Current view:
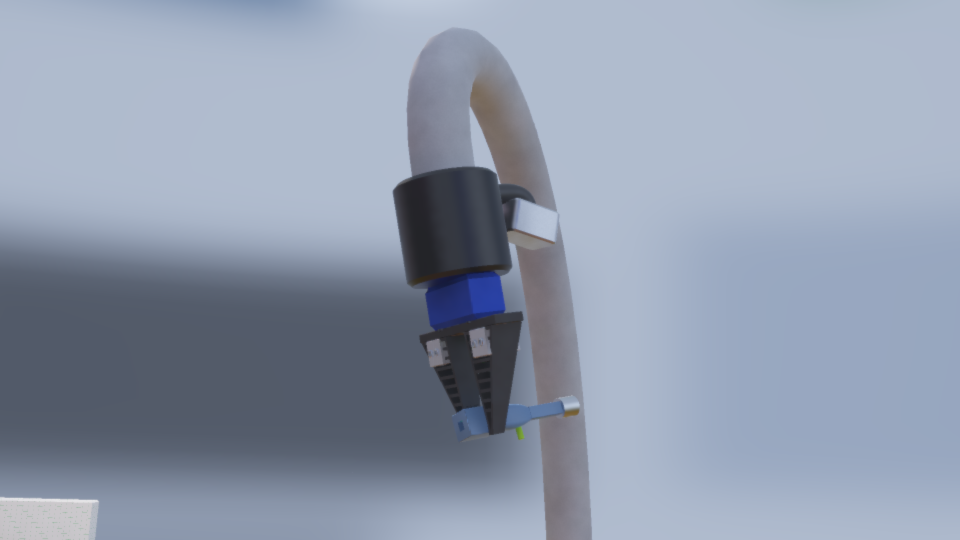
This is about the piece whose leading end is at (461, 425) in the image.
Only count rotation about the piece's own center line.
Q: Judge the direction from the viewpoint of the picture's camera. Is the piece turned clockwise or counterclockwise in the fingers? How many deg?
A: Counterclockwise, 13°

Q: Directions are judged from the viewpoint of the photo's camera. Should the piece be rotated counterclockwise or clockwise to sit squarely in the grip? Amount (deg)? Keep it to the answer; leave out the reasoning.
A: Clockwise, 13°
